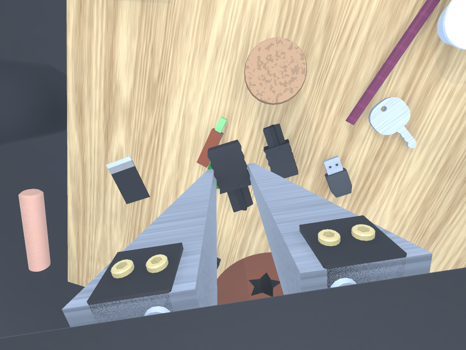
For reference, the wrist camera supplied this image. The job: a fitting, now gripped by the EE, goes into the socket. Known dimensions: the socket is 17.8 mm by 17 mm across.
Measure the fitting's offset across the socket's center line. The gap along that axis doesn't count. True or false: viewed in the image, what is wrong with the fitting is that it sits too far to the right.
False
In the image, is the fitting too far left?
Yes
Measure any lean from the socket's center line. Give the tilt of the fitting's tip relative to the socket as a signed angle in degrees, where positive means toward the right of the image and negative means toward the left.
+6°
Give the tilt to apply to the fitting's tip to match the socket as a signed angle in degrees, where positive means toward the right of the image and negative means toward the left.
-6°
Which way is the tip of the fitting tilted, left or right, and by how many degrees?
Right, 6 degrees
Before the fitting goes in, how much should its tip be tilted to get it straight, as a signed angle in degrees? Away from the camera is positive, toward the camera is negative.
+3°
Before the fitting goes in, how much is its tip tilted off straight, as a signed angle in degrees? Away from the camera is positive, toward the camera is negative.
-3°
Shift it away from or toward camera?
Toward
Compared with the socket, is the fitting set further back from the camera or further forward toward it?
Further back
